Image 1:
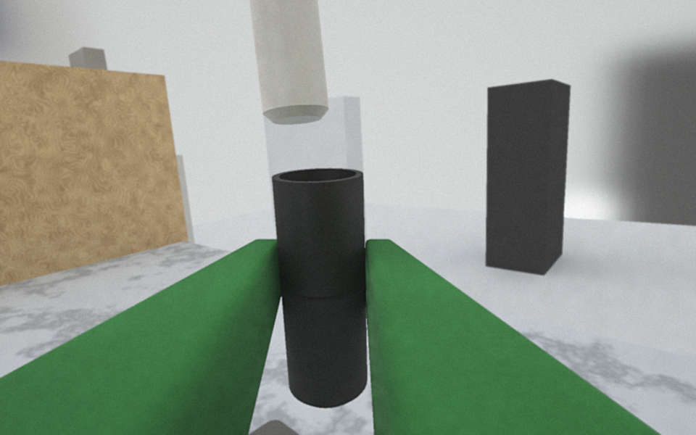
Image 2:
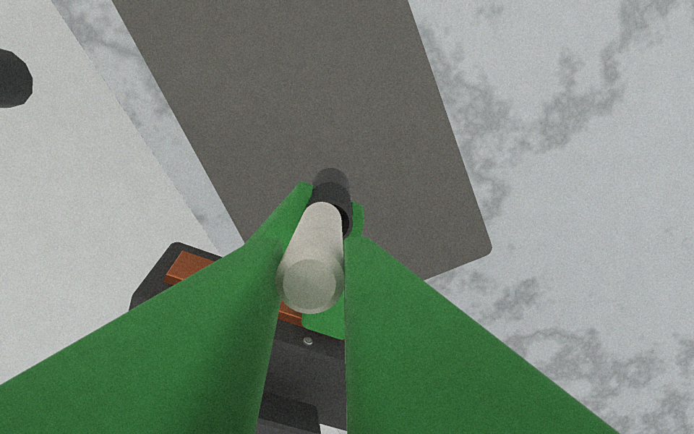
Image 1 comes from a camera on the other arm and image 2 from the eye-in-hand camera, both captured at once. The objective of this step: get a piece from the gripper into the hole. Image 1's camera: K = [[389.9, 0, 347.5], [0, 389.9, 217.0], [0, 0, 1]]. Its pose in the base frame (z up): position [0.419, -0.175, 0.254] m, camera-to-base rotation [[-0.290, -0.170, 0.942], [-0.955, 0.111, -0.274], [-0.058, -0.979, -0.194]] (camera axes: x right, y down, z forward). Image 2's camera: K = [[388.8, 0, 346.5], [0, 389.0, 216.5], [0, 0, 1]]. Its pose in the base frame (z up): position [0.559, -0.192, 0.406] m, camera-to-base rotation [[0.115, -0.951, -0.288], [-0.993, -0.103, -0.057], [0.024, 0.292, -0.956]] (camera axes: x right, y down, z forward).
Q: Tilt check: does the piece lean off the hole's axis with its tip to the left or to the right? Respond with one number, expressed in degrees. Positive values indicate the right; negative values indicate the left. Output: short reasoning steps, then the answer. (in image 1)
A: Tip at (297, 120)
20 mm back along its center line: (287, 31)
If it were straight, that would be at (291, 27)
The difference has a component of 4.7 px to the left
At about 4.49 px/mm, that's 4.7 / 4.49 = 1.0 mm
Its tail end leans asin(1.0 / 20) = 3° that way, so its tip points to the right
Final answer: 3
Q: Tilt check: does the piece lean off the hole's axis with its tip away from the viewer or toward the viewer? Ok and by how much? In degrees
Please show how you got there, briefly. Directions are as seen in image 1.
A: Tip at (297, 120)
20 mm back along its center line: (287, 31)
If it were straight, that would be at (291, 27)
The difference has a component of 3.2 px away from the viewer
At about 0.92 px/mm, that's 3.2 / 0.92 = 3.5 mm
Its tail end leans asin(3.5 / 20) = 10° that way, so its tip points toward the viewer
Final answer: toward, 10°
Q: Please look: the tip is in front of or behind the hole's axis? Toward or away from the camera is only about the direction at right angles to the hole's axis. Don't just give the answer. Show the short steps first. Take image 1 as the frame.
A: Image 1: tip at (297, 120), hole at (317, 174)
Image 2: tip at (321, 220), hole at (328, 223)
Let g be the gap along the axis, d the offset away from image 1's camera, and s the offset to the right in image 1
s ≈ -4.1 mm
In image 1 it looks 12.8 mm out along the axis: 0.99 g + 0.15 d = 12.8
In image 2 it looks -0.9 mm out along the axis: 0.38 g - 0.9 d + 0.22 s = -0.9
Solving: g = 12.2 mm, d = 5.1 mm
Final answer: behind
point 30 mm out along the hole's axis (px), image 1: (310, 32)
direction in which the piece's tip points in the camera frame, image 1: [0.10, 0.99, 0.10]
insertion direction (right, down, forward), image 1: [0.03, 0.96, 0.26]
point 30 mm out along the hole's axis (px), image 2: (326, 254)
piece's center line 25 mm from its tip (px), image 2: (318, 235)
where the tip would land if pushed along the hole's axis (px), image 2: (322, 209)
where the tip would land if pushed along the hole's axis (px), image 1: (300, 172)
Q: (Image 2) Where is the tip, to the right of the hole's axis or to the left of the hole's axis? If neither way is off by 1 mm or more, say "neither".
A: left
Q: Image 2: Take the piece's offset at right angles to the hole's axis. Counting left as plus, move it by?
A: -2.9 mm
